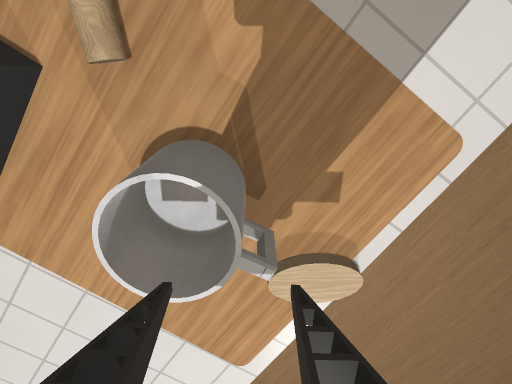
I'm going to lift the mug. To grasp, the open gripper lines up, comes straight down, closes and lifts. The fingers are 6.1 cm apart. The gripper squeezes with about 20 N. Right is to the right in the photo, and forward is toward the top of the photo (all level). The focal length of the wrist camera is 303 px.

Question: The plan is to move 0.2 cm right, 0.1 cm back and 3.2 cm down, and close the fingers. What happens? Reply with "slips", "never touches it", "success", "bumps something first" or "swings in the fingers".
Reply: success
